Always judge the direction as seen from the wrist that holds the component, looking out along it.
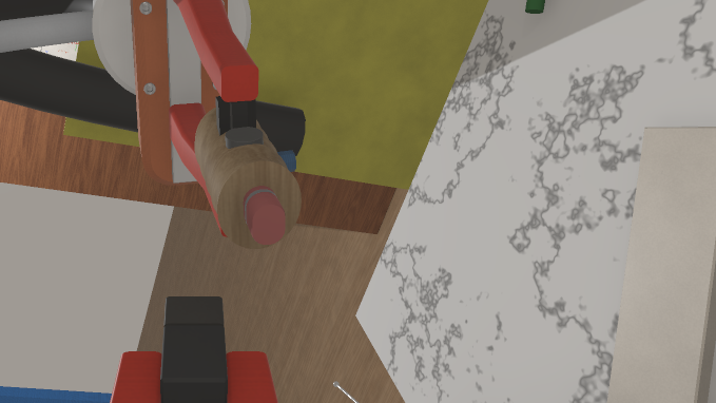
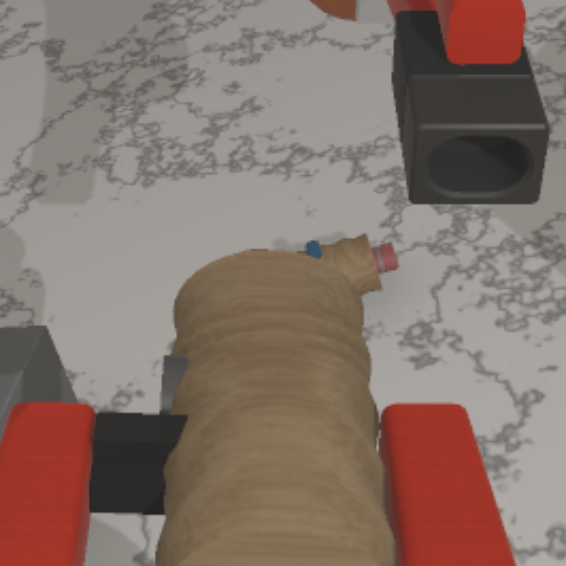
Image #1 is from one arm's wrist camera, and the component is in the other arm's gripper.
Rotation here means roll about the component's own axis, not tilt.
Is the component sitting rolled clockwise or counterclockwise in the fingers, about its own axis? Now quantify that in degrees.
clockwise, 3°
